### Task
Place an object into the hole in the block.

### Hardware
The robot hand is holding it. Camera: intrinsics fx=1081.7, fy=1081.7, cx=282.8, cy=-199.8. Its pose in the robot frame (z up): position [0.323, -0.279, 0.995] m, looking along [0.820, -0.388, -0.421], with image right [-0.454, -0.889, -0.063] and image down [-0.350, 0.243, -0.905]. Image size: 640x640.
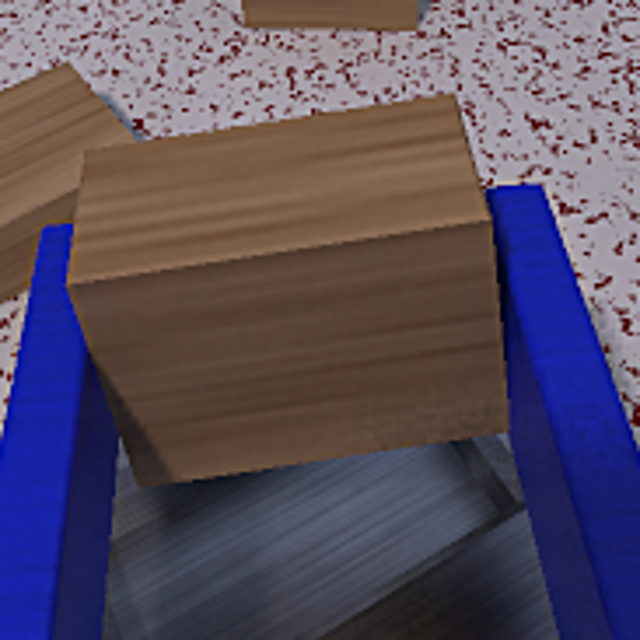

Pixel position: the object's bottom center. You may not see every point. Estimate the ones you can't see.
(317, 388)
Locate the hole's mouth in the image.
(297, 499)
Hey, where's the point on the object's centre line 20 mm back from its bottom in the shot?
(290, 259)
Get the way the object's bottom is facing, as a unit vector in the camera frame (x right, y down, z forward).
[0.15, 0.88, 0.45]
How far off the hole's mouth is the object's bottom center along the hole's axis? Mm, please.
18 mm
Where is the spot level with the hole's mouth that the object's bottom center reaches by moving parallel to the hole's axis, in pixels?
(326, 497)
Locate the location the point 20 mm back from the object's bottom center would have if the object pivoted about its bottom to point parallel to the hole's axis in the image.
(307, 251)
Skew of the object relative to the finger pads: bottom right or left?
Right
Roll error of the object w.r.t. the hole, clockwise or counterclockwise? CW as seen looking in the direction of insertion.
Clockwise
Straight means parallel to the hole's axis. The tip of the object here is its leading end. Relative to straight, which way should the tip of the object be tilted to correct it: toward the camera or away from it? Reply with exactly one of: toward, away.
toward
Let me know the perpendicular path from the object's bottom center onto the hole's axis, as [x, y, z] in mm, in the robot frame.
[1.3, 3.0, 0.0]
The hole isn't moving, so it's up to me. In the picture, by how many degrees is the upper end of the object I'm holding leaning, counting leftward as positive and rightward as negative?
5°
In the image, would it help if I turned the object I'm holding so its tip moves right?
No
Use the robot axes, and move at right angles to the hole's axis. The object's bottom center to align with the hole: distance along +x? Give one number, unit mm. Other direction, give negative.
1
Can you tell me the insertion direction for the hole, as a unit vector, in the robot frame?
[0.00, 0.00, -1.00]
